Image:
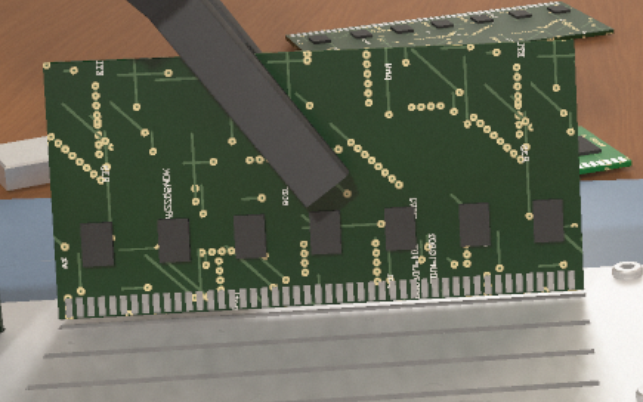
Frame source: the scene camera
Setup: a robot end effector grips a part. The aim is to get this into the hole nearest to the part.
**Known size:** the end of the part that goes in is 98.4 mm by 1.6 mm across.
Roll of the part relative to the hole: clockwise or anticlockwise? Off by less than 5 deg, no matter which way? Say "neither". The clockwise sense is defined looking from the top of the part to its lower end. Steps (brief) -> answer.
Across its lower end, its midline runs from [73, 318] to [570, 290]
Matched to the hole, that would run from [73, 318] to [570, 290]
So it's rolled about 0°
Final answer: neither

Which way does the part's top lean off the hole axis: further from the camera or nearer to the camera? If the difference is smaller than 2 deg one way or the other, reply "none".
Further

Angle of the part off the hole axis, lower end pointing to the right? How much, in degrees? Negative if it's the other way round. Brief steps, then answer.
Lower end at [325, 304]
30 mm back along its center line: [317, 147]
If it were straight, that would be at [314, 153]
The difference has a component of 3.5 px to the right
At about 5.44 px/mm, that's 3.5 / 5.44 = 0.6 mm
Its top leans asin(0.6 / 30) = 1° that way, so its lower end points to the left
Final answer: -1
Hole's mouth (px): [326, 310]
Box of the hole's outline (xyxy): [69, 293, 576, 328]
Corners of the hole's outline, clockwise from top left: [71, 324], [575, 293], [576, 297], [69, 328]
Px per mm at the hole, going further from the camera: 1.9
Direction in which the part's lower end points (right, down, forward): [0.03, 1.00, 0.08]
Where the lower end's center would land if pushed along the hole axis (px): [326, 311]
